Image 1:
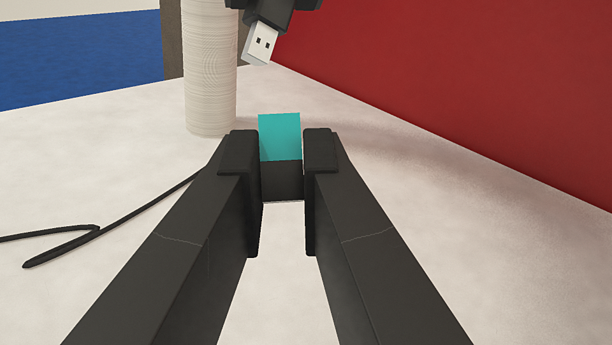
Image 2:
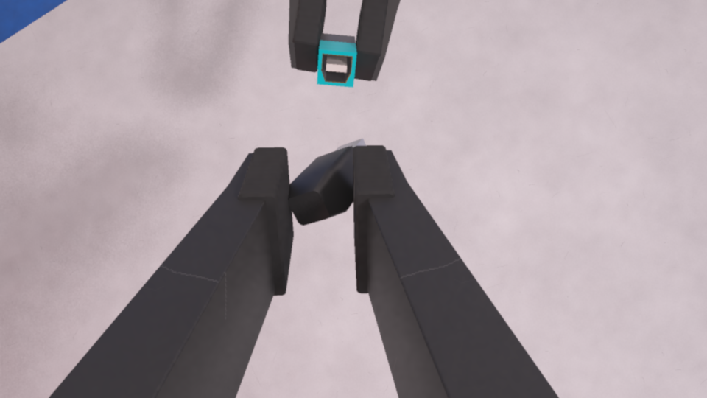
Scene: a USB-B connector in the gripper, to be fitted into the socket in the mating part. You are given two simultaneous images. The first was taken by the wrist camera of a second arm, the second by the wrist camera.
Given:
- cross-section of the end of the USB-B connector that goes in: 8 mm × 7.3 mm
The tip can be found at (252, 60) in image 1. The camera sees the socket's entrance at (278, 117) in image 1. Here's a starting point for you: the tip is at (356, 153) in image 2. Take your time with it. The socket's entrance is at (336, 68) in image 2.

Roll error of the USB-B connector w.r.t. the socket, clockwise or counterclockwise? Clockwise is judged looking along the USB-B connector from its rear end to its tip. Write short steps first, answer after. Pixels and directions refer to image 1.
Across its tip, its midline runs from (242, 55) to (262, 66)
Matched to the socket, that would run from (240, 57) to (264, 64)
So it's rolled about 31° counterclockwise
Answer: Counterclockwise

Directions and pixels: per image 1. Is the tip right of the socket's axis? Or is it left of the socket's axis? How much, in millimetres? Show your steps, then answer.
Tip at (252, 60), socket at (278, 117)
Gap along the axis ≈ 23.5 mm
Pushed straight in, it lands at (256, 131)
Its miss has a component of 23.2 px left
Scale that way ≈ 3.29 px/mm
Offset = 23.2 / 3.29 = 7.1 mm
Answer: Left, 7.1 mm

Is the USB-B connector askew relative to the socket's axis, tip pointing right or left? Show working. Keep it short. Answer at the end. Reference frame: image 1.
Tip at (252, 60)
20 mm back along its center line: (270, 6)
If it were straight, that would be at (249, 2)
The difference has a component of 20.8 px right
At about 3.0 px/mm, that's 20.8 / 3.0 = 6.9 mm
Its rear end leans asin(6.9 / 20) = 20° that way, so its tip points left
Answer: Left

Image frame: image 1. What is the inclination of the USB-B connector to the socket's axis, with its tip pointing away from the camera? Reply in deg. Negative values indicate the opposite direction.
0

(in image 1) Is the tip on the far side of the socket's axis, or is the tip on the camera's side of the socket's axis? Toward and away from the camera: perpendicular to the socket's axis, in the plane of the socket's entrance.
Far side
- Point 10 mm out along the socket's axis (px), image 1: (276, 83)
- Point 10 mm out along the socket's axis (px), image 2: (336, 78)
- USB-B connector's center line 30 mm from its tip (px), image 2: (316, 198)
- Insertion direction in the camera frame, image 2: [-0.02, -0.48, 0.88]
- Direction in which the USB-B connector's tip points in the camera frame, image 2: [0.32, -0.44, 0.84]
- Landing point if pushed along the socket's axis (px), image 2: (354, 124)
